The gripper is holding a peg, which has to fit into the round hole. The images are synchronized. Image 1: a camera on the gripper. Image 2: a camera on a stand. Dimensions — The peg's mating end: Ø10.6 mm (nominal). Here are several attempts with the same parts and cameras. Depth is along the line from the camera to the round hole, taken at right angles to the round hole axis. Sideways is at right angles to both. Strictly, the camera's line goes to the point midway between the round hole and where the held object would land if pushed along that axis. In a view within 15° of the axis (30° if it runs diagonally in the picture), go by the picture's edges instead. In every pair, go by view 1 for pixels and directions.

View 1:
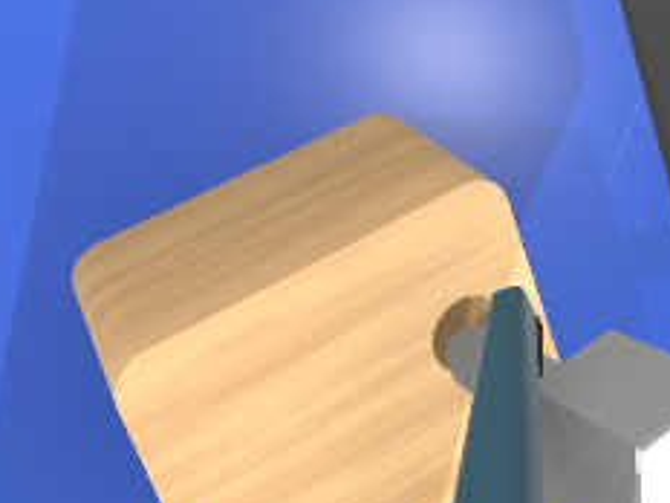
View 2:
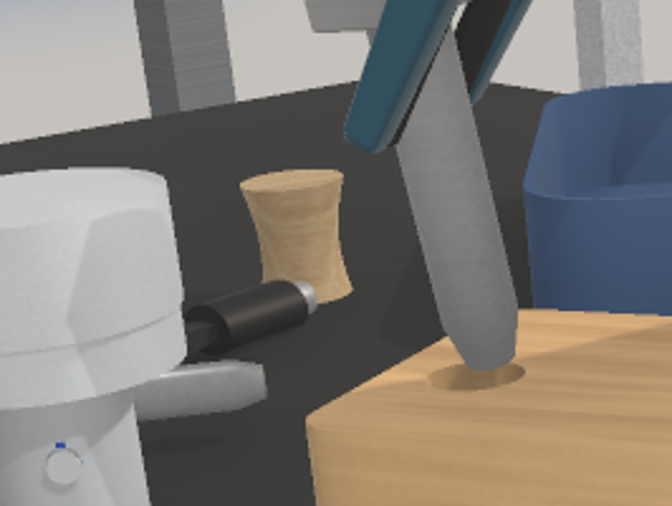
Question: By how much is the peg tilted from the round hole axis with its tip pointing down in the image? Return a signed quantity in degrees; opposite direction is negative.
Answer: 6

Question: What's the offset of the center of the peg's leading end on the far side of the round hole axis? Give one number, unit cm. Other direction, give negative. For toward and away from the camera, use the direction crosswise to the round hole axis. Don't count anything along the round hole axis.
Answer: 0.00

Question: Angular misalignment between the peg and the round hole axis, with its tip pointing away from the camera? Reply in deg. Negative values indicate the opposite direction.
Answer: 13
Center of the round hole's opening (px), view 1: [469, 334]
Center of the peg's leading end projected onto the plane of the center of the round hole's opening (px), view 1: [460, 344]
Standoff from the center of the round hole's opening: 0.24 cm

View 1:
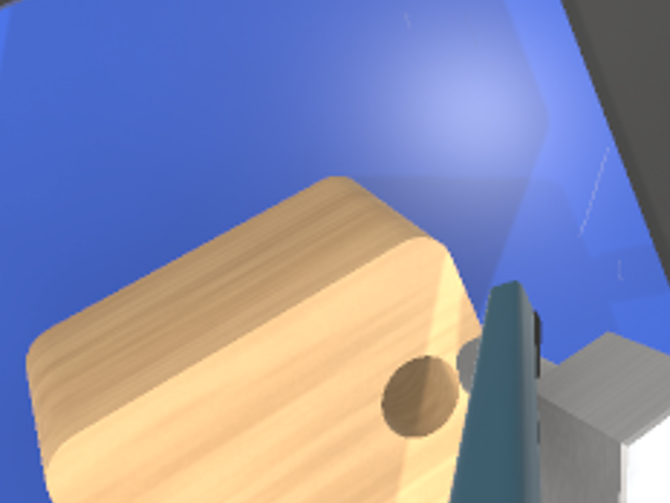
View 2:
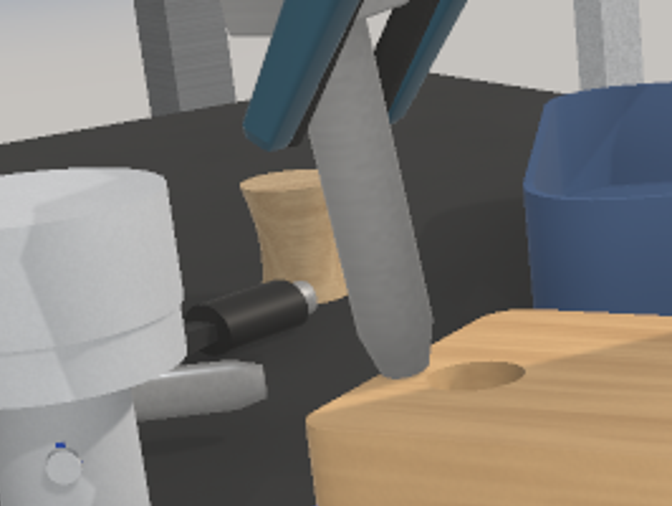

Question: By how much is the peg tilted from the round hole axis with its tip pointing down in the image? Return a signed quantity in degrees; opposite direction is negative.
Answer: 4

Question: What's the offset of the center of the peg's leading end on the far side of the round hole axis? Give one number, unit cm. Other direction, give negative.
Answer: 0.26

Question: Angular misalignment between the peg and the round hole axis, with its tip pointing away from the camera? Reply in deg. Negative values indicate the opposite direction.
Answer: 11
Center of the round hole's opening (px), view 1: [421, 397]
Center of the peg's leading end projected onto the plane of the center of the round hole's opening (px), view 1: [473, 358]
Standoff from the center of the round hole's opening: 0.08 cm

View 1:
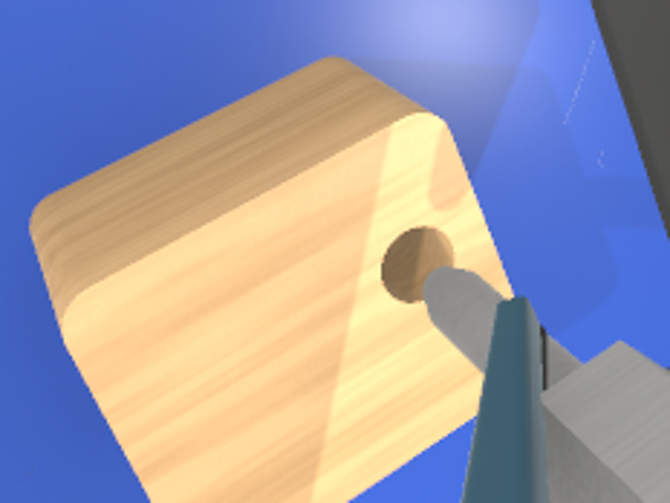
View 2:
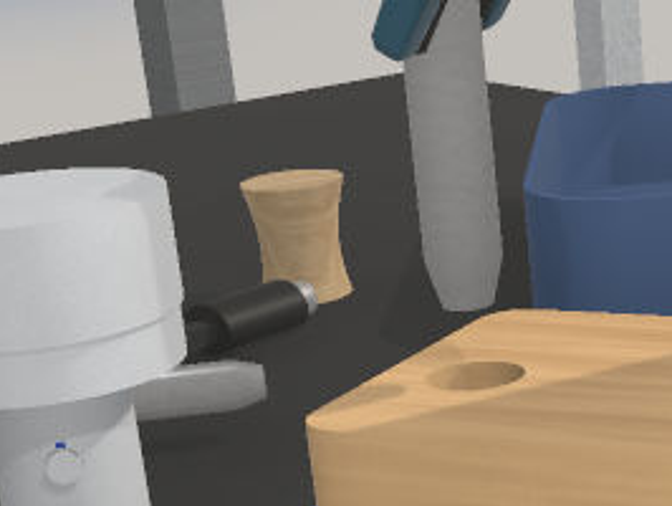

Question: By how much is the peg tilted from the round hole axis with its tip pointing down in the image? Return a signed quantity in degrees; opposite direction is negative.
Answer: 0

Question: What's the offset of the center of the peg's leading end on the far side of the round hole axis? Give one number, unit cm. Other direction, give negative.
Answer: 0.00

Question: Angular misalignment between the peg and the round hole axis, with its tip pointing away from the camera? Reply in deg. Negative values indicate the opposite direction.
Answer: 0
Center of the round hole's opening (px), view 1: [418, 264]
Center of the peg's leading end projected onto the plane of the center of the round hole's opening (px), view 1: [418, 264]
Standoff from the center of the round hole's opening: 1.01 cm

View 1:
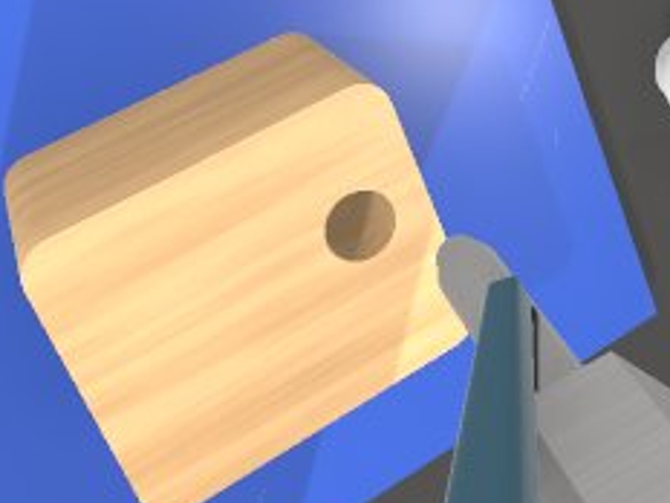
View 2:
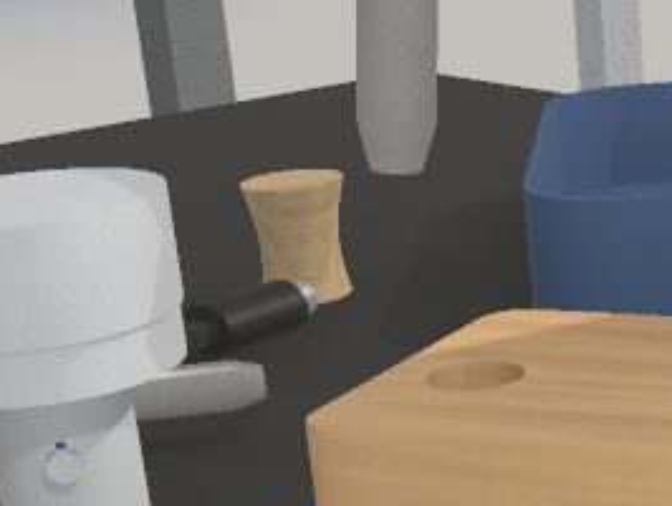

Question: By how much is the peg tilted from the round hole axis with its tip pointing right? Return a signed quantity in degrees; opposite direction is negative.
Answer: 4

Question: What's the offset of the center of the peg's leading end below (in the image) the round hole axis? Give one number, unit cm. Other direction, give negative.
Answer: -0.42

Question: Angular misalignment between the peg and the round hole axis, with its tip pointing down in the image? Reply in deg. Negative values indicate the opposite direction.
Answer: -6
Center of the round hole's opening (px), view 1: [360, 226]
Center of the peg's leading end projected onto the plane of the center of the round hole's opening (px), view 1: [396, 198]
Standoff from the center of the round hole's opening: 2.85 cm
